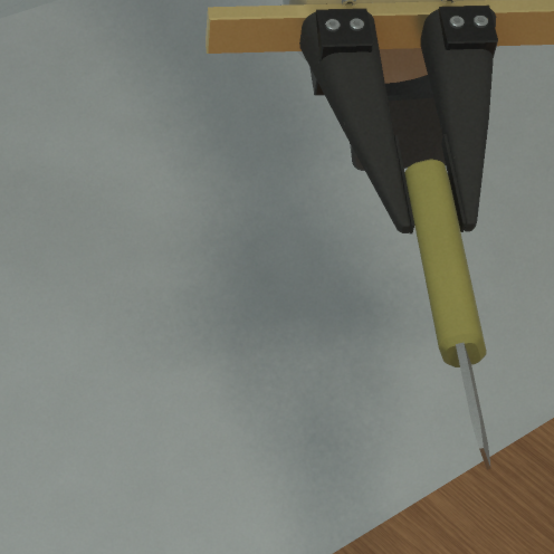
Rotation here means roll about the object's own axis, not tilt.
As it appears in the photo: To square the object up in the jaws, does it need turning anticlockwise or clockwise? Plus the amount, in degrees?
Clockwise, 19.8 degrees
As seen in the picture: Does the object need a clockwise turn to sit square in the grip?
Yes
